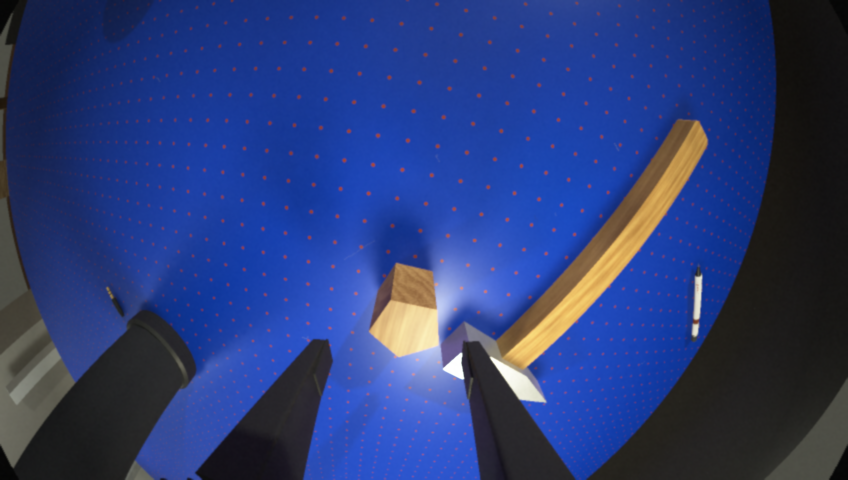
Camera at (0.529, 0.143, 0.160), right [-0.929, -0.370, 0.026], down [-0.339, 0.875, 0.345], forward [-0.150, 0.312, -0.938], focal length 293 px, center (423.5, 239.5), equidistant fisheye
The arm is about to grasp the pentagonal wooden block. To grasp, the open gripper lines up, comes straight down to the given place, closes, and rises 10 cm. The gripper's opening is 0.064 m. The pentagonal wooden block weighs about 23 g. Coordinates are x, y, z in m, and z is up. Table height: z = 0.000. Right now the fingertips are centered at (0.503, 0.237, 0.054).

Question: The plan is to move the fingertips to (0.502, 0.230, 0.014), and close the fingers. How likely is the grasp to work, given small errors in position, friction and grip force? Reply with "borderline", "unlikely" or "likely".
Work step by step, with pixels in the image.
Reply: Open fingertips: (350, 298) and (458, 298)
Their height above the table: 0.014 m
Way in: clear.
The fingers overlap it by 0.028 m from their tips.
Width at the pads: 0.034 m
Once gripped, the pads press on it head-on.
Weight: about 23 g
Center of mass: (407, 307), 0.002 m horizontally from the middle of where it's gripped
The pads can hold that.
Answer: likely

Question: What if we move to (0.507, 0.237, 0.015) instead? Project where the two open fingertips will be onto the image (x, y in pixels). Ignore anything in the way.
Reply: (340, 305) and (447, 306)

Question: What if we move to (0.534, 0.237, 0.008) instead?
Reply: (302, 285) and (404, 287)
